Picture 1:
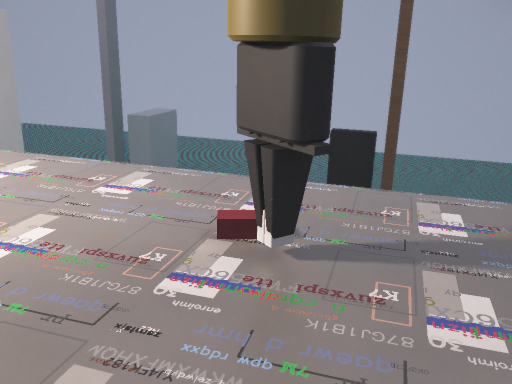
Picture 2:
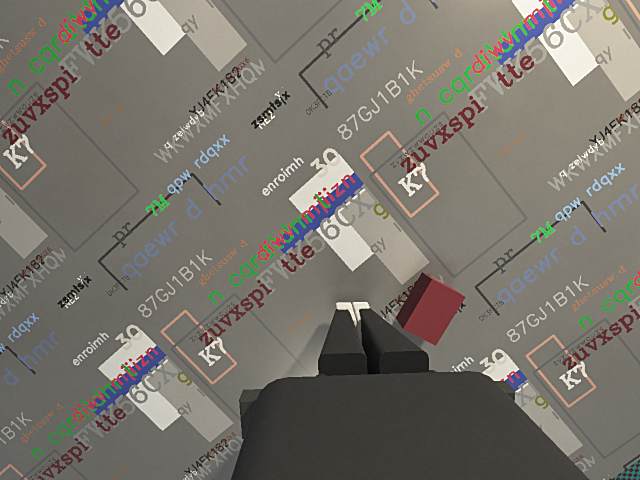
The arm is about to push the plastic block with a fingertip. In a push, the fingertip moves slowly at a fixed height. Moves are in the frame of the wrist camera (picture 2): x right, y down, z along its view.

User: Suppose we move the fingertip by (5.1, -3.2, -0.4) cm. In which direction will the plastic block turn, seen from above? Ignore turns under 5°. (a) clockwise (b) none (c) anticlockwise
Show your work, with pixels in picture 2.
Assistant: The push goes from (351, 319) to (445, 264).
In picture 2, it goes mostly right.
The center of mass is at (428, 307).
The push's line passes above the center of mass.
Pushing right, above the center of mass, turns it clockwise.
Answer: a

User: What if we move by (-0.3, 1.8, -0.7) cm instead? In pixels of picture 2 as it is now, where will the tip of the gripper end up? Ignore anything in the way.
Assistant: (348, 357)
